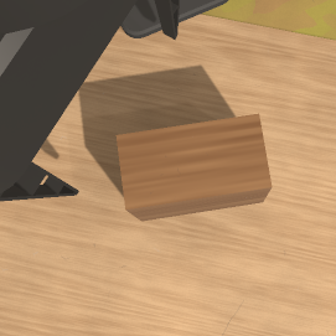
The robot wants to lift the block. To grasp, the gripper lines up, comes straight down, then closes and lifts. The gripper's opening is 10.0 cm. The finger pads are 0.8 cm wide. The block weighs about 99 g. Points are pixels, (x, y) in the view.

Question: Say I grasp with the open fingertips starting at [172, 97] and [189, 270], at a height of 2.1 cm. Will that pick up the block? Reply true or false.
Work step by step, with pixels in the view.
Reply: Way in: clear.
The fingers overlap it by 3.8 cm from their tips.
Width at the pads: 3.8 cm
Once gripped, the pads press on it head-on.
Weight: about 99 g
Center of mass: [195, 171], 0.9 cm horizontally from the middle of where it's gripped
The pads can hold that.
Answer: true
